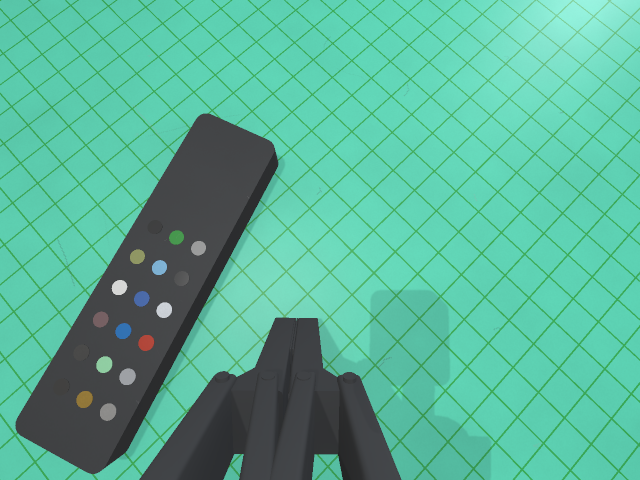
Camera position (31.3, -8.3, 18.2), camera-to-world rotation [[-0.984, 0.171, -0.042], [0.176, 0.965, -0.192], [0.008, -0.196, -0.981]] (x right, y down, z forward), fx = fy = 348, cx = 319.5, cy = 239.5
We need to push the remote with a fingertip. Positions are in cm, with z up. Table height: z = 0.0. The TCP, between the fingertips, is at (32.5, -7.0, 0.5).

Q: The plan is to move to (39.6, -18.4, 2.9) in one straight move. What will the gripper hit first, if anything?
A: The remote

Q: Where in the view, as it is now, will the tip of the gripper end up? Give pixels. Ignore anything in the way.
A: (107, 127)

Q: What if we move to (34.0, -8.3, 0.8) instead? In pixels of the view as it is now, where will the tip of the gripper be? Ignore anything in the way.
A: (261, 319)
